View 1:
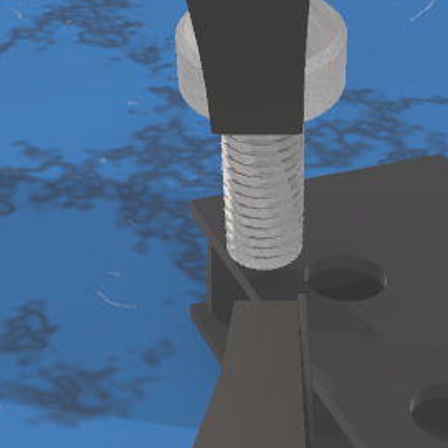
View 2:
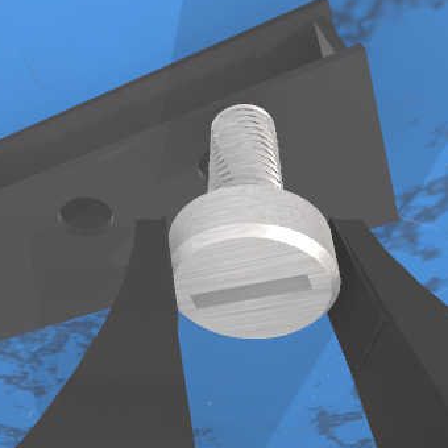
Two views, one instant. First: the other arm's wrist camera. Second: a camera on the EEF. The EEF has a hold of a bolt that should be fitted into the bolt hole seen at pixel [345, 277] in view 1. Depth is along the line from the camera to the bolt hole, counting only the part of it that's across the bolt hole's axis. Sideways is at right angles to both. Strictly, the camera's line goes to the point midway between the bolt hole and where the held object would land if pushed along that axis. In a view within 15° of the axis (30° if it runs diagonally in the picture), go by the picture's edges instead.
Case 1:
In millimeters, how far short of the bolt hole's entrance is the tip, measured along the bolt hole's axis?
6.7 mm
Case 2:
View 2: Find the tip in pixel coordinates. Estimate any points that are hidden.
[242, 130]
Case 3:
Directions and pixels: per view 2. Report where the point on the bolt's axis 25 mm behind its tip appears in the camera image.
[245, 193]
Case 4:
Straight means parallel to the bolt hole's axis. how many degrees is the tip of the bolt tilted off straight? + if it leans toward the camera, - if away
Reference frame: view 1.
-10°
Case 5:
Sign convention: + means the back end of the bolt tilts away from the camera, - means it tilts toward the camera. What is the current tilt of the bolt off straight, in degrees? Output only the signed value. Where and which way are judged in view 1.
-10
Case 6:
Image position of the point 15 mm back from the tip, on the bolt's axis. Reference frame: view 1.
[263, 188]
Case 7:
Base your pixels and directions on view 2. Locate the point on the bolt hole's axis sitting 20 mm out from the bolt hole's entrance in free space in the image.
[241, 215]
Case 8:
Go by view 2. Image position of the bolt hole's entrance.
[228, 165]
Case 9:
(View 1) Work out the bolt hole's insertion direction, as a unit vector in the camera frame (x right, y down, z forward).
[-0.02, 0.84, 0.54]
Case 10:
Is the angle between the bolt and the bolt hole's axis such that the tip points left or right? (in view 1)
Right
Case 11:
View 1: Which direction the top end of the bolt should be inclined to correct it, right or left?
It should be inclined to the right.
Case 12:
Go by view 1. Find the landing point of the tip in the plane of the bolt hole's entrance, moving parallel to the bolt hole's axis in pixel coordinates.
[263, 272]
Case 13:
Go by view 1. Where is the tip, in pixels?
[264, 245]
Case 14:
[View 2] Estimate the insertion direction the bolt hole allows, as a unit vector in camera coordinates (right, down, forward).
[0.00, -0.67, 0.74]
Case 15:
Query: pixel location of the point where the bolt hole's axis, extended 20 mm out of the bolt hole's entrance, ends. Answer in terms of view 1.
[352, 193]
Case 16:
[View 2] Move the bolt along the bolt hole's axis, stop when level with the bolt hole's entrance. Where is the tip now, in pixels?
[237, 115]
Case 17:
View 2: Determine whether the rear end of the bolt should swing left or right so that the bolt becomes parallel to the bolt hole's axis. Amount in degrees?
8° right
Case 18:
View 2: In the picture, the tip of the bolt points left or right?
right
